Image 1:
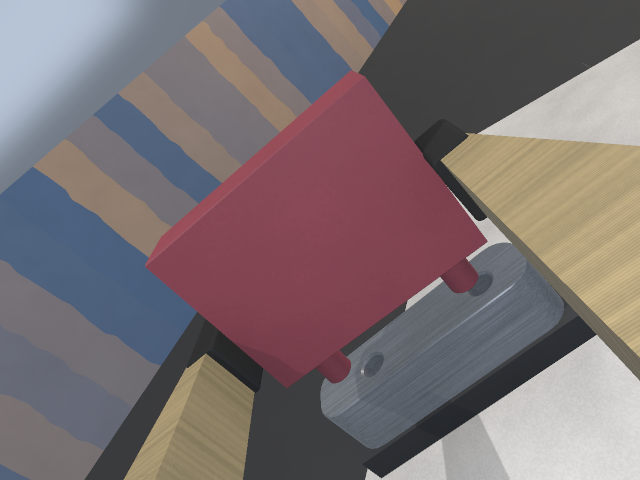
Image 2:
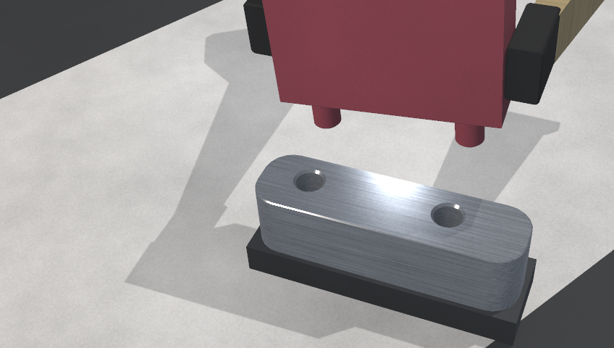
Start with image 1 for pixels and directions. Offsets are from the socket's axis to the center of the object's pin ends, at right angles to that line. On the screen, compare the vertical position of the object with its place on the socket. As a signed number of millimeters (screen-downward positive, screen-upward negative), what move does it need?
-5.5 mm
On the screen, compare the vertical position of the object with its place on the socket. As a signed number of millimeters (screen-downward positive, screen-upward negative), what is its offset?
+5.5 mm
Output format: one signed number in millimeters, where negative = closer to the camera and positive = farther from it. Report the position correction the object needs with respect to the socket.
14.6
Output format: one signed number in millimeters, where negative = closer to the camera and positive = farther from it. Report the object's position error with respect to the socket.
-14.6
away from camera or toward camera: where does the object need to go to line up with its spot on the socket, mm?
away from camera, 14.6 mm
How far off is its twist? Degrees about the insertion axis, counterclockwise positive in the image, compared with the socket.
+3
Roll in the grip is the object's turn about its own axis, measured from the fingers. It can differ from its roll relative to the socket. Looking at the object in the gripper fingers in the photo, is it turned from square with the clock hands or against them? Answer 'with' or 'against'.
against
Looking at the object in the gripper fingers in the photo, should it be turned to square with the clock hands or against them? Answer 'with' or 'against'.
with
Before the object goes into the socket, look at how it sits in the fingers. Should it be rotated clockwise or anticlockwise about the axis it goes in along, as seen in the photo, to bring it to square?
It should be rotated clockwise.
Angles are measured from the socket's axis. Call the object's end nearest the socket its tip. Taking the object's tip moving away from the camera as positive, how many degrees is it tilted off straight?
2°
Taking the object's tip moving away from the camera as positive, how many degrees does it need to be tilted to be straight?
-2°
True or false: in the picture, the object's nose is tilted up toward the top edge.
False
